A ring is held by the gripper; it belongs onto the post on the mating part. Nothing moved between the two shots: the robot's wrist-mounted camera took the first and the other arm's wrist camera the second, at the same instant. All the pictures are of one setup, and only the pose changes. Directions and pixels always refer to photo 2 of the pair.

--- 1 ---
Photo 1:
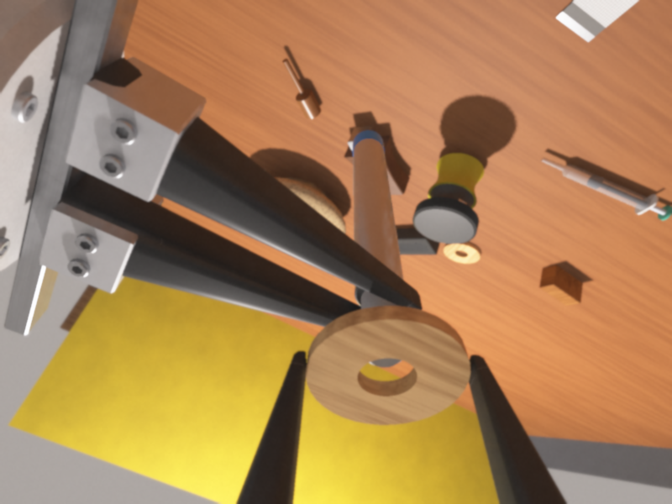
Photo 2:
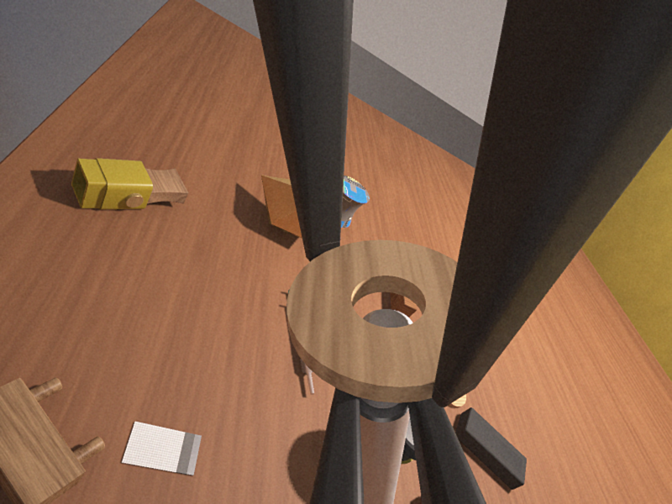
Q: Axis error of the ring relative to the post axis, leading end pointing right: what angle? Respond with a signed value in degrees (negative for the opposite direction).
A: 0

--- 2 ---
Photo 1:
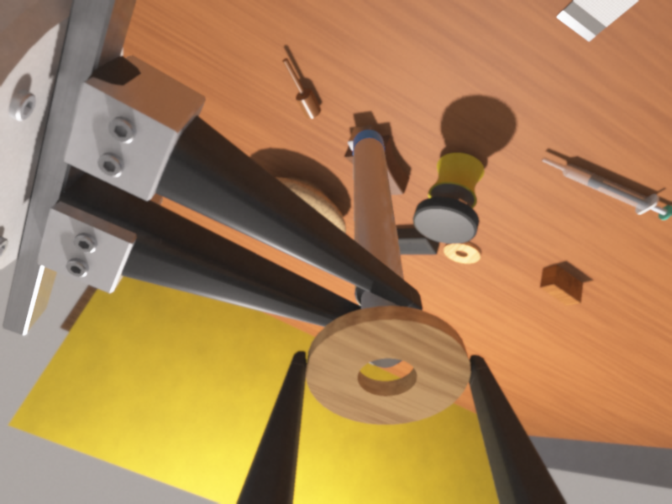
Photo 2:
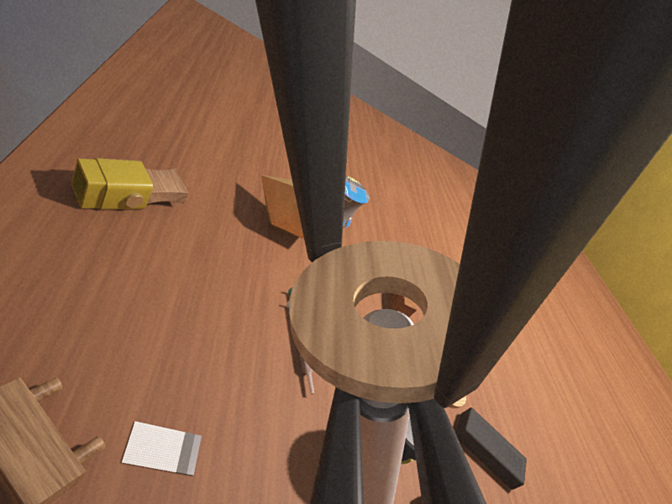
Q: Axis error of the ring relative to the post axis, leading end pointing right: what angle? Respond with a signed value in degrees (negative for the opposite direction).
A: 0
